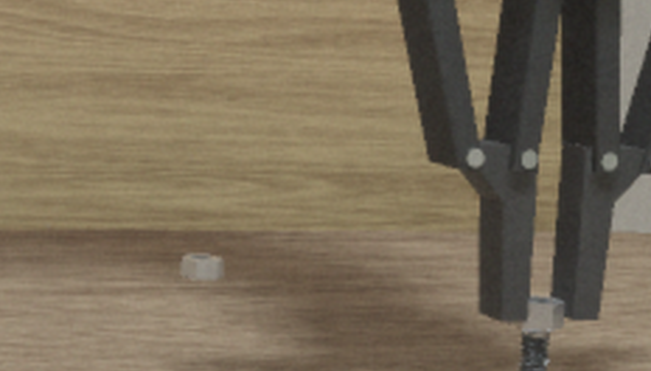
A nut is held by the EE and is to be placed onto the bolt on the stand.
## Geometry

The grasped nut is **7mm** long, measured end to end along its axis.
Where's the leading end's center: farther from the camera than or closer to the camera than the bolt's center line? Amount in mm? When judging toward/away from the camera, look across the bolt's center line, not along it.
Hard to tell from this view: probably between 12.0 mm closer and 5.0 mm farther. A closer look or another angle would help.

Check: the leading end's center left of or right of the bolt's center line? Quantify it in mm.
0.2 mm left

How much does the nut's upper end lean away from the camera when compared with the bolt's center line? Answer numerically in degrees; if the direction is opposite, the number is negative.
0
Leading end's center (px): (535, 325)
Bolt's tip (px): (535, 331)
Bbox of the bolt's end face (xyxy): [520, 328, 550, 334]
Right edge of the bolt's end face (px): (550, 332)
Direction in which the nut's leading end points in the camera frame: [-0.09, 0.97, 0.23]
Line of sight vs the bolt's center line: 79°
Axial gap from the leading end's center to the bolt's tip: 1.4 mm
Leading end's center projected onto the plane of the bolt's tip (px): (534, 331)
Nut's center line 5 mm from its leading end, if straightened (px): (536, 306)
